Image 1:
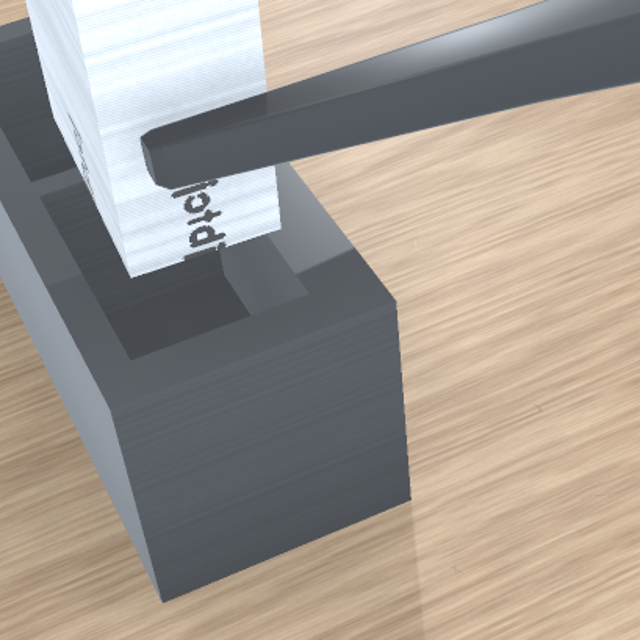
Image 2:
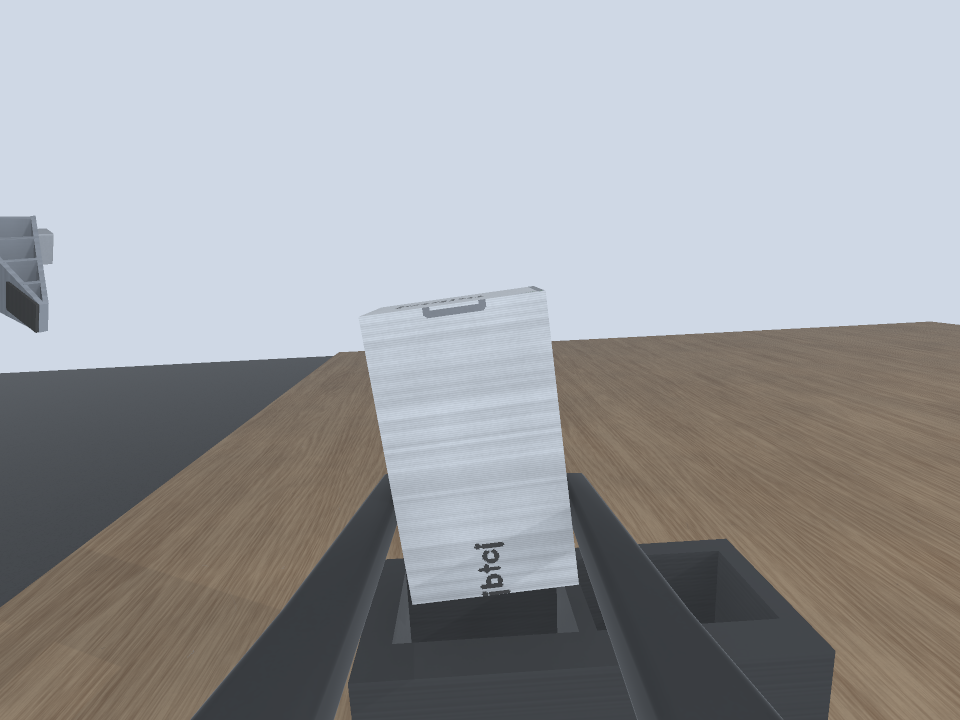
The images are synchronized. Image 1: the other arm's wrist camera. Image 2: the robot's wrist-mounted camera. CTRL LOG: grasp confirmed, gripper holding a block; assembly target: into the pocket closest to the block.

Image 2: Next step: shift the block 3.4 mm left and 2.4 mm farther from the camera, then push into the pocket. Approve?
Not yet. Tilt the block's upper end 5.5° right, pivoting on its tip. Roll it 2.4° counterclockwise, as seen from its upper end. Then make that move, and slide it straight in.
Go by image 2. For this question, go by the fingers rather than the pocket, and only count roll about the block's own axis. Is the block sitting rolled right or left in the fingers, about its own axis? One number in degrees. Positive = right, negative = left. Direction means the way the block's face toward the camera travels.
0.0
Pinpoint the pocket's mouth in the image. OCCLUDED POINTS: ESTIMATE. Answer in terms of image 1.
[168, 242]
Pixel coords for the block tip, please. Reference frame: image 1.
[163, 170]
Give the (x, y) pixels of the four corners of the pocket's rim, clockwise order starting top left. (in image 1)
[39, 196], [200, 141], [309, 293], [130, 360]
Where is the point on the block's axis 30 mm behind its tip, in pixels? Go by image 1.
[136, 19]
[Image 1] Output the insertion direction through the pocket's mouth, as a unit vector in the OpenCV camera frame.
[0.08, 0.69, 0.72]
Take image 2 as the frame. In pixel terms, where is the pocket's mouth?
[483, 597]
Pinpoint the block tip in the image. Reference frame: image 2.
[494, 564]
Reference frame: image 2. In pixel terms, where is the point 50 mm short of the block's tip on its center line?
[468, 392]
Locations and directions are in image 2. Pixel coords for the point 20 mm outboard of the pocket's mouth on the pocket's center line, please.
[480, 534]
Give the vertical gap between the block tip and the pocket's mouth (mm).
11.9 mm
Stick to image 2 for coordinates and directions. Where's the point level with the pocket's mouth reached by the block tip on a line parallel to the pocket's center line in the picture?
[495, 602]
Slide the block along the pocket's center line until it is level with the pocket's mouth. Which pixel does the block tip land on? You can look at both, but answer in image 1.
[174, 227]
